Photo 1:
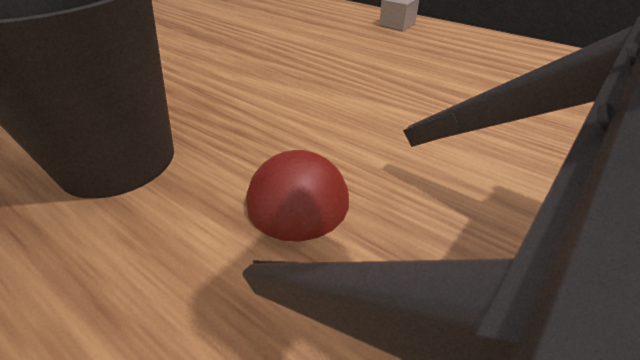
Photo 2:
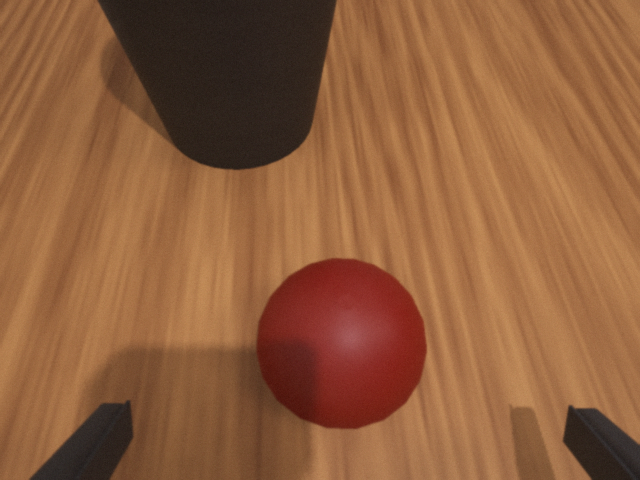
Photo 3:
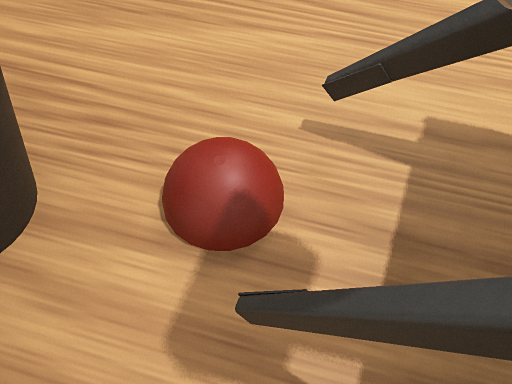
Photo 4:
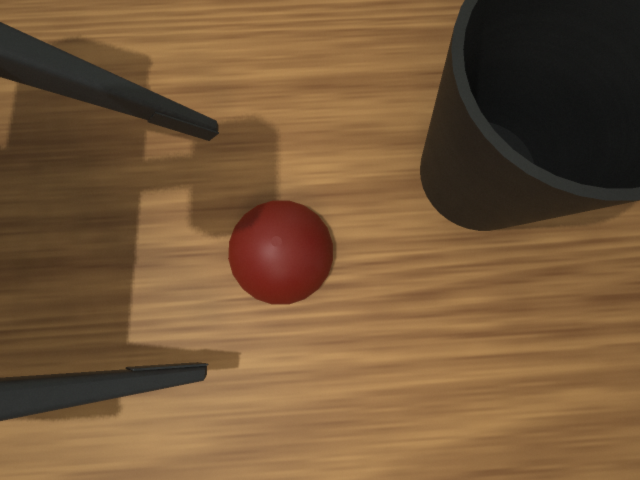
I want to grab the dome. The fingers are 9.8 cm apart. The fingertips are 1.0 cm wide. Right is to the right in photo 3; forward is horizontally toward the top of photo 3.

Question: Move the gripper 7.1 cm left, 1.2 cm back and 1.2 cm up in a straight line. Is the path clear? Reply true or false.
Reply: true
